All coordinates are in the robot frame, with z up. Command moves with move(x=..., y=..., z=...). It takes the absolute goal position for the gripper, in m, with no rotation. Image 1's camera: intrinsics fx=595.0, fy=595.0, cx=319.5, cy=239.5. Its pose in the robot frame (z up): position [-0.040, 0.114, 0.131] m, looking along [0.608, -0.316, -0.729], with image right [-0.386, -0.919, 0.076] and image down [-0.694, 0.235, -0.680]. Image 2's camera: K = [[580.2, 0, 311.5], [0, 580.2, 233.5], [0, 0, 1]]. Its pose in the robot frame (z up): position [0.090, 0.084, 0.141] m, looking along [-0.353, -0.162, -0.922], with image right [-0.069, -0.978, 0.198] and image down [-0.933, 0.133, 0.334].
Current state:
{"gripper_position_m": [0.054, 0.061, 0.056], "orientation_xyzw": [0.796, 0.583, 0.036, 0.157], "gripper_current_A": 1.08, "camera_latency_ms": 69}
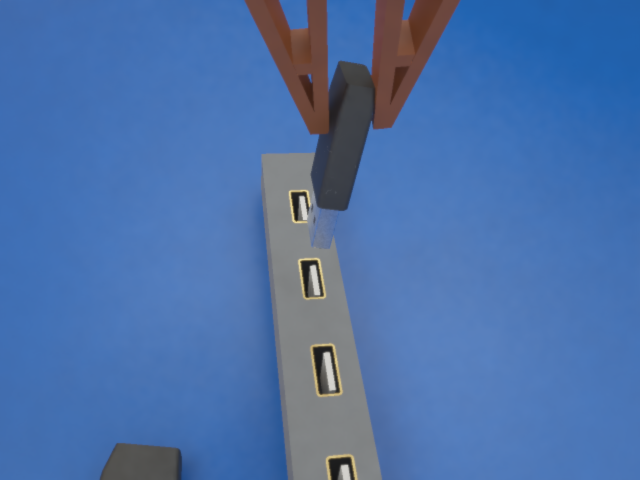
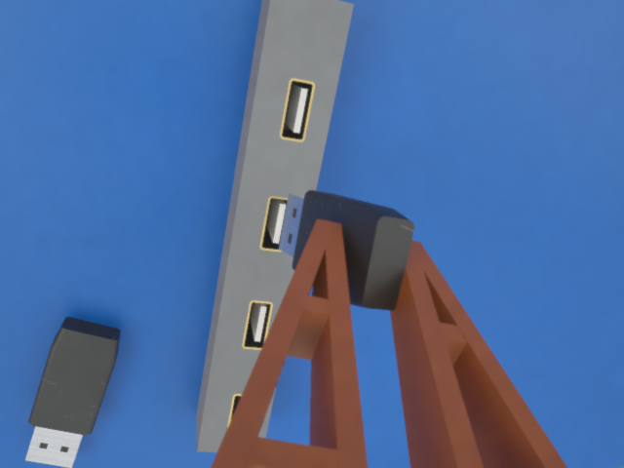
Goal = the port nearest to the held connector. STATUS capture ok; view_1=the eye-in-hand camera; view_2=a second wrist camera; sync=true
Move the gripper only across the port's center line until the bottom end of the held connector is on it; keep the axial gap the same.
move(x=0.050, y=0.063, z=0.056)
